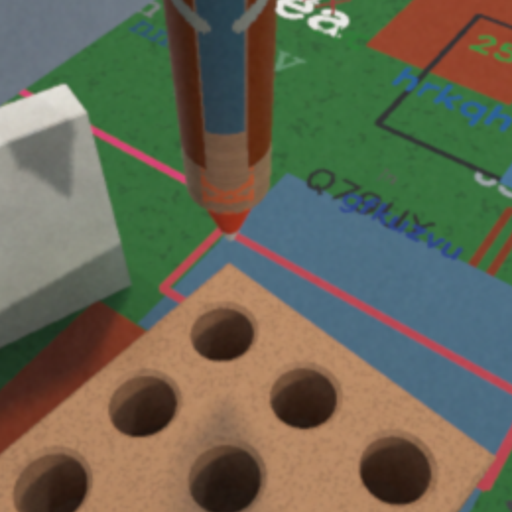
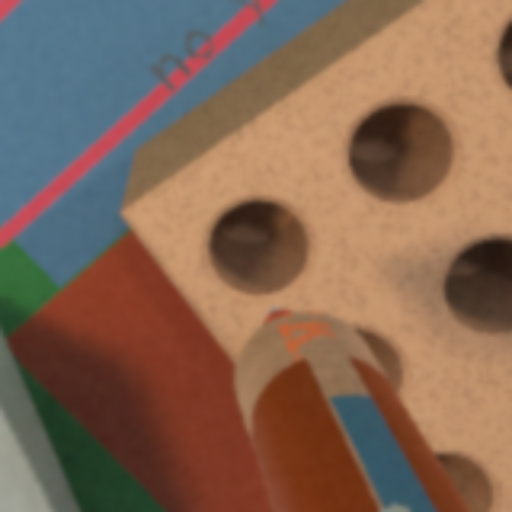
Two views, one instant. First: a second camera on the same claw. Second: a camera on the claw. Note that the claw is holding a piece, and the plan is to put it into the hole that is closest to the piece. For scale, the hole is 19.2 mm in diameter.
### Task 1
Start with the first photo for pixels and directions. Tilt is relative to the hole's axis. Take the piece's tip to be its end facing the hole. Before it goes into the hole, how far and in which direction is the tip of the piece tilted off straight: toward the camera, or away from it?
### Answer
6° away from the camera

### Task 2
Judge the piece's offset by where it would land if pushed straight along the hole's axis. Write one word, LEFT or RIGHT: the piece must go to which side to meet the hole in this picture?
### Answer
LEFT
